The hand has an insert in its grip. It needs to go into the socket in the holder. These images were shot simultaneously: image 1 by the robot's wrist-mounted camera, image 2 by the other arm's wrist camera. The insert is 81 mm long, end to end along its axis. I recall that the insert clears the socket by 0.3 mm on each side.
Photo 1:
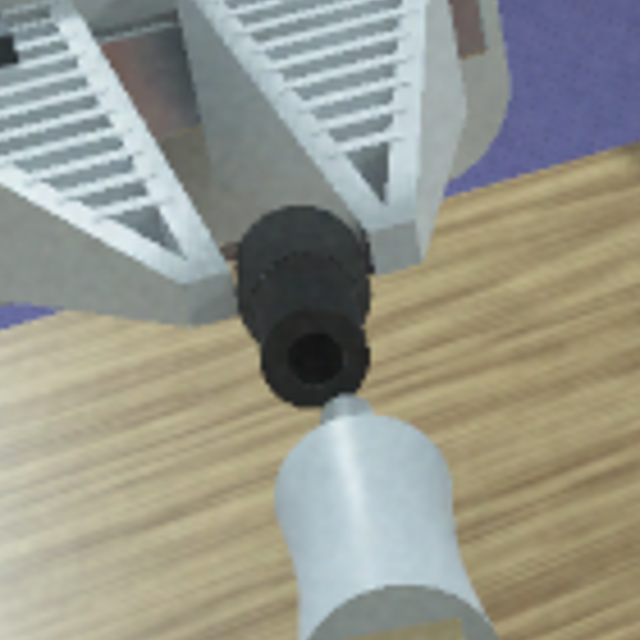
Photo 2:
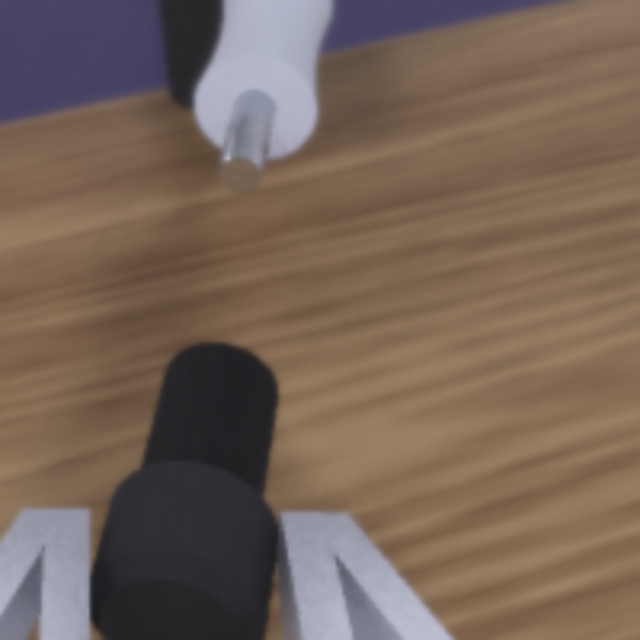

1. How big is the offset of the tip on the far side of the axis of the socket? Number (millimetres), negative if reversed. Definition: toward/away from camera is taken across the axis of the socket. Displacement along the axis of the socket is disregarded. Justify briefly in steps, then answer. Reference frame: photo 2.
Photo 2: tip at (240, 175), socket at (221, 387)
Photo 1: tip at (347, 419), socket at (315, 359)
Let g be the gap along the axis, d the offset away from photo 2's camera, and s the offset to the right in photo 2
s ≈ -2.2 mm
In photo 2 it looks 19.1 mm out along the axis: 0.67 g - 0.74 d - 0.01 s = 19.1
In photo 1 it looks 4.8 mm out along the axis: 0.39 g + 0.91 d + 0.12 s = 4.8
Solving: g = 23.5 mm, d = -4.5 mm
Answer: -4.5

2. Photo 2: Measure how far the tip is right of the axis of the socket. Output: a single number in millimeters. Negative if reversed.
-2.2

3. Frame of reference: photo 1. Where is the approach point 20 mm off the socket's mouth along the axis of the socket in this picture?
(333, 462)

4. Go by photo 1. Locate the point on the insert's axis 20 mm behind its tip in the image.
(374, 550)

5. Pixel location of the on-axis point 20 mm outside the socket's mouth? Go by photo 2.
(250, 241)

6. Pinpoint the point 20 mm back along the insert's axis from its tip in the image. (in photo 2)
(263, 70)

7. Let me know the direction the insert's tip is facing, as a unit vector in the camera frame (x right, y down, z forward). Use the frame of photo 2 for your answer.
[-0.21, 0.47, -0.86]

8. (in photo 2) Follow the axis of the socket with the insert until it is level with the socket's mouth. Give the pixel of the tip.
(203, 338)

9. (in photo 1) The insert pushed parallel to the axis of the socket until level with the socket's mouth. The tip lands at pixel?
(324, 304)
